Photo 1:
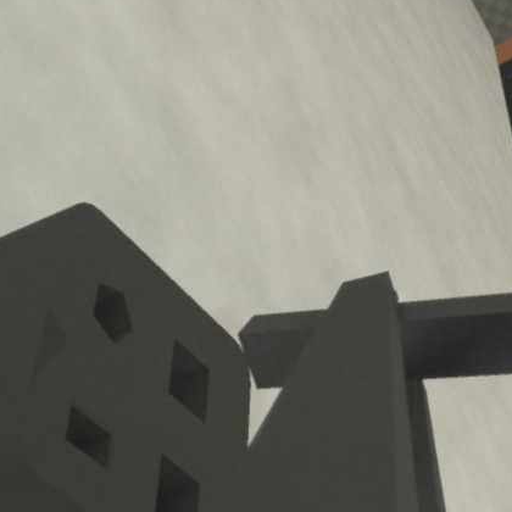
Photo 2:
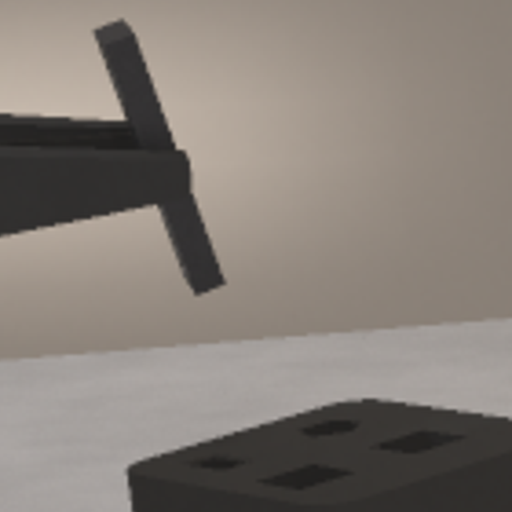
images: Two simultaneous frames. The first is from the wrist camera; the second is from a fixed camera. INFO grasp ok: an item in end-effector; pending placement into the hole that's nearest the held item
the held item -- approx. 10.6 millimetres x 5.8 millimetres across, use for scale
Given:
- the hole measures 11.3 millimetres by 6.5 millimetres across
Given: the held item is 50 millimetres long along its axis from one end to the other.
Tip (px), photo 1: (255, 352)
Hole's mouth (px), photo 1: (91, 435)
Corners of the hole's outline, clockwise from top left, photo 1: (74, 403), (114, 434), (108, 468), (67, 437)
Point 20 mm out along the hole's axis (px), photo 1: (190, 398)
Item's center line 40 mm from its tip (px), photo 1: (474, 335)
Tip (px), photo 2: (204, 281)
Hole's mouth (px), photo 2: (218, 462)
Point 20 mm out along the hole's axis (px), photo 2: (203, 356)
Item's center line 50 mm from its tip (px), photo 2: (113, 32)
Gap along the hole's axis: 33.2 mm
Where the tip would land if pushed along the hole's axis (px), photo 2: (229, 457)
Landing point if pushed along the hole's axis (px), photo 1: (90, 415)
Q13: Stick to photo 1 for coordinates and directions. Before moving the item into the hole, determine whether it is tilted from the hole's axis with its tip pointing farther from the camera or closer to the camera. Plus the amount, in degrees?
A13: Farther, 8.1°
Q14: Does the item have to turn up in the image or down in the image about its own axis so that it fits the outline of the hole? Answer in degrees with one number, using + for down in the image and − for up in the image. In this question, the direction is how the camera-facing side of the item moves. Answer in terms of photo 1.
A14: 26.5
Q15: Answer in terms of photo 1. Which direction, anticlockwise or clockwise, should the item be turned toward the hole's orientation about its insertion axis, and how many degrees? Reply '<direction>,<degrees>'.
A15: anticlockwise,26.5
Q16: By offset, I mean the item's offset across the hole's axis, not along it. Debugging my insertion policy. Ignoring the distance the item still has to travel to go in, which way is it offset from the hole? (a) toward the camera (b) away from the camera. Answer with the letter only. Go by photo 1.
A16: b
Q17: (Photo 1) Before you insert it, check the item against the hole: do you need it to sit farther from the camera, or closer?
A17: Closer
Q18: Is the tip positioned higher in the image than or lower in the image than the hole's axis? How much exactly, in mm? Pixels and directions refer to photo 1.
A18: Higher, 3.3 mm
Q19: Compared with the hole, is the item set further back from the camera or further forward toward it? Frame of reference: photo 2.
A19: Further back
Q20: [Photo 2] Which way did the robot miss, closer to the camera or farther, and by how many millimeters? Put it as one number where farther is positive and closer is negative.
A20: +2.9 mm
